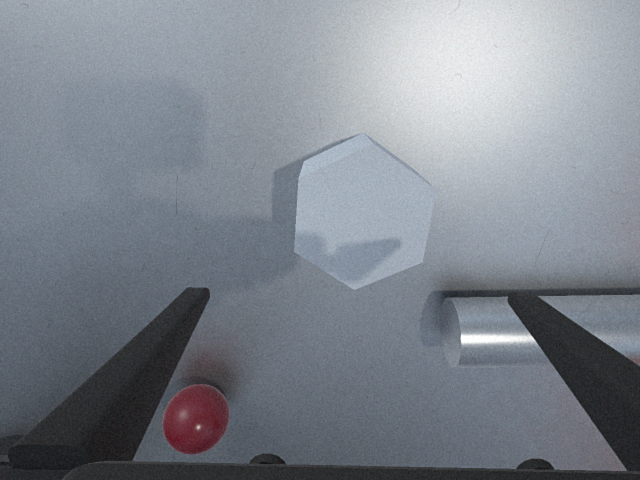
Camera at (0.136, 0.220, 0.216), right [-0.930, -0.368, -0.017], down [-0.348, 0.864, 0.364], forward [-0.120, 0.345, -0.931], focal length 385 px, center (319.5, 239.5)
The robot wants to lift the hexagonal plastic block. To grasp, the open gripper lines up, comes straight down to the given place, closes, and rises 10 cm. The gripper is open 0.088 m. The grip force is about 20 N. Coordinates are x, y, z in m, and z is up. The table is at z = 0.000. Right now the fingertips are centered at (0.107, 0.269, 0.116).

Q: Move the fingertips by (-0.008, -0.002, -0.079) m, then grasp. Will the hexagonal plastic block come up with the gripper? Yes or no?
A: Yes
